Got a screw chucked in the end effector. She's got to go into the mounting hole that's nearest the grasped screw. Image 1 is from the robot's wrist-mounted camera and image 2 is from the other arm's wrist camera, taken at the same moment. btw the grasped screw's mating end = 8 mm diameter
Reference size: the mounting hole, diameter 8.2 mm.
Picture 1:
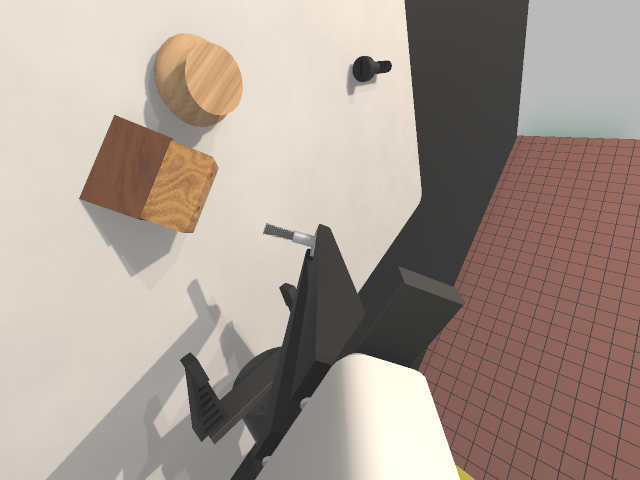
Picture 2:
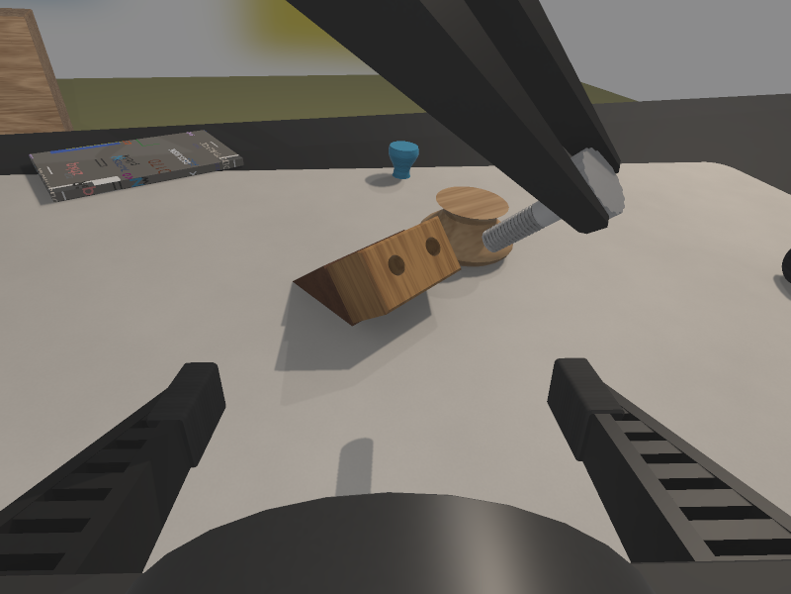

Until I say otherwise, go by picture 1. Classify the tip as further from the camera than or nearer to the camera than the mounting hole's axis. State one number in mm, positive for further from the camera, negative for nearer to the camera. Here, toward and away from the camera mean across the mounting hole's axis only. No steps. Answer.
4.6
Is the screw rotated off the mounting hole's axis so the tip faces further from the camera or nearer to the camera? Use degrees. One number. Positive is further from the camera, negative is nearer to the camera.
6
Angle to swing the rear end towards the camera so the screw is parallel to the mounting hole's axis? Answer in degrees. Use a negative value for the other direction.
-6
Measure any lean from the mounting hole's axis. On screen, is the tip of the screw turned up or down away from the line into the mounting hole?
down
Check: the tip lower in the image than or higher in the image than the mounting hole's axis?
Higher
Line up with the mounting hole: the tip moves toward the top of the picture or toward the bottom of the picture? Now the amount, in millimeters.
Down, 5.2 mm
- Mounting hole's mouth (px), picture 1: x=197, y=212
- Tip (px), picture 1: x=264, y=228
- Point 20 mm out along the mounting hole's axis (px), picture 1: x=229, y=224
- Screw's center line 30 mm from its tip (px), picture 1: x=309, y=240
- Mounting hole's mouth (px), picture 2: x=396, y=265
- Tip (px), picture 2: x=489, y=241
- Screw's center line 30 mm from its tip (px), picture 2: x=572, y=197
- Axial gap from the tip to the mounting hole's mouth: 41.5 mm
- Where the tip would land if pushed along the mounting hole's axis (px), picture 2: x=410, y=270
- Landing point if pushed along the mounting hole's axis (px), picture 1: x=201, y=205
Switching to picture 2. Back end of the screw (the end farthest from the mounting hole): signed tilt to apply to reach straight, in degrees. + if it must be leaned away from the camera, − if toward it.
-4°
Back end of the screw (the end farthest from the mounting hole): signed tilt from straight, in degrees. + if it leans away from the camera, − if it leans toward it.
4°
